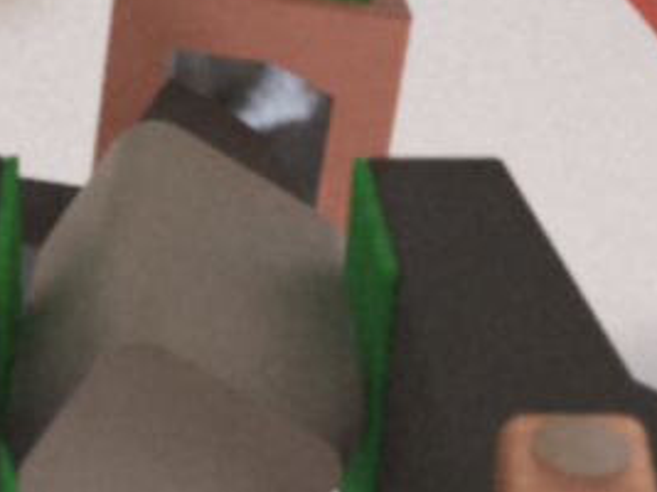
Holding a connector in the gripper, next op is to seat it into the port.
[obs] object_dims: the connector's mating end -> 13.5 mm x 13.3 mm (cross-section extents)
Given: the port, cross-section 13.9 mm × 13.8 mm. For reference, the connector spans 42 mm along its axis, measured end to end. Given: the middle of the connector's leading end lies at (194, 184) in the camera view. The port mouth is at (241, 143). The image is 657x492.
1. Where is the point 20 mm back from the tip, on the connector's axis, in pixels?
(188, 302)
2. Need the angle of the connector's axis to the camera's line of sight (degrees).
24
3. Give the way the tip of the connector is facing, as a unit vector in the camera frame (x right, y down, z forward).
[0.08, -0.43, 0.90]
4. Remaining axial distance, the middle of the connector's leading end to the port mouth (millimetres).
Unclear when looking along the axis: probably 0 to 8 mm. A look from the side would help.
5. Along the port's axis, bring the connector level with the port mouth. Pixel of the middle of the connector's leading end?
(199, 168)
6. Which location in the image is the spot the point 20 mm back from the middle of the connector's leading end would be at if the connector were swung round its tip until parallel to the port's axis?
(174, 254)
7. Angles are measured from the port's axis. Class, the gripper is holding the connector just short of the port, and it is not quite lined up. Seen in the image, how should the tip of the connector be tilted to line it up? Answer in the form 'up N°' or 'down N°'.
down 10°
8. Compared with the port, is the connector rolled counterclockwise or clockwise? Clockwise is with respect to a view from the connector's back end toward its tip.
Clockwise
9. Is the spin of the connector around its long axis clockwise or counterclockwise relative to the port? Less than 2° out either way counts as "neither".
Clockwise
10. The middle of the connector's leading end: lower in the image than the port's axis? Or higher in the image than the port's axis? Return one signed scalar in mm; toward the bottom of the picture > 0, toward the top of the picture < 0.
2.2
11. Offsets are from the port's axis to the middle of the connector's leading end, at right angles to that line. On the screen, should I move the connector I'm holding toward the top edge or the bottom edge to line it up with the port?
top
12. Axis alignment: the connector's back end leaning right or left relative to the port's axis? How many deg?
3° right
